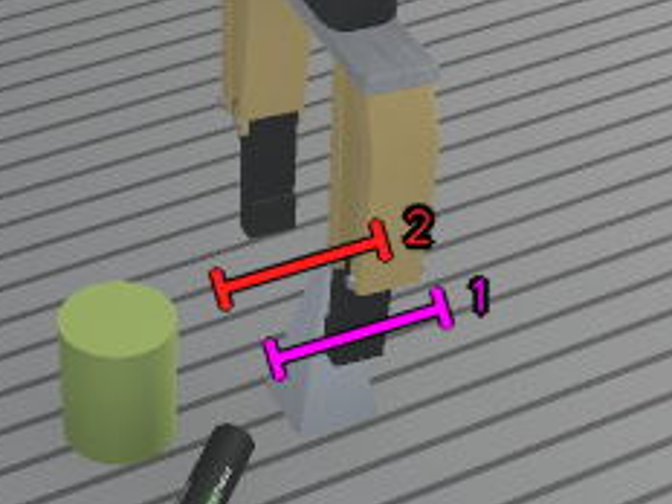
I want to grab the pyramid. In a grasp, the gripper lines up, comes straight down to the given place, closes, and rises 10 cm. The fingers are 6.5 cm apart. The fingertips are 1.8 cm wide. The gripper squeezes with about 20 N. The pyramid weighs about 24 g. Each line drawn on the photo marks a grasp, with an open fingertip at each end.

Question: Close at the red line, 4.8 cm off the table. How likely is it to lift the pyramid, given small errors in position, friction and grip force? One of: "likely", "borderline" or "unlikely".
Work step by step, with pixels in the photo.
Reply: Open fingertips: (221, 289) and (380, 240)
Way in: clear.
Between the pads: nothing. They close 0.5 cm to the side of it.
Answer: unlikely
